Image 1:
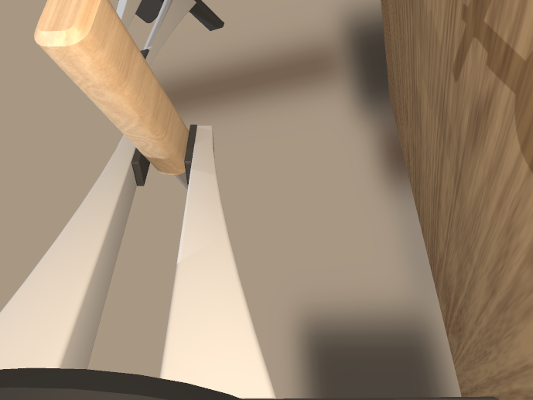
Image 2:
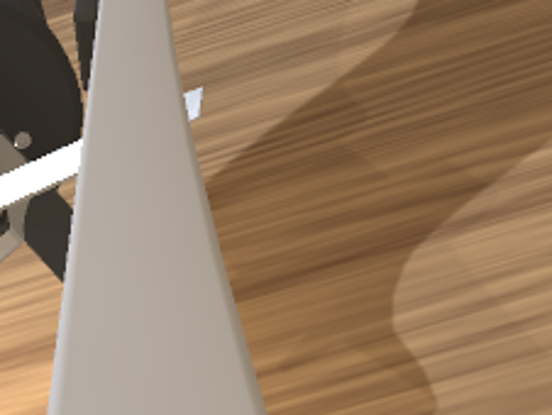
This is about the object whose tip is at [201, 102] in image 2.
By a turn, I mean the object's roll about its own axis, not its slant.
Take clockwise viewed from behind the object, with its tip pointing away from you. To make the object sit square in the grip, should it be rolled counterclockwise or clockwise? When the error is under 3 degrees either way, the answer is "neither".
counterclockwise
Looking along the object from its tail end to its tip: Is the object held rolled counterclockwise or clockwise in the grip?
clockwise
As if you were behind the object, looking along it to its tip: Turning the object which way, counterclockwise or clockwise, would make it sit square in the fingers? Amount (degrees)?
6.8 degrees counterclockwise
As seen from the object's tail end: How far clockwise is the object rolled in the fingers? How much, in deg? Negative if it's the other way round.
6.8
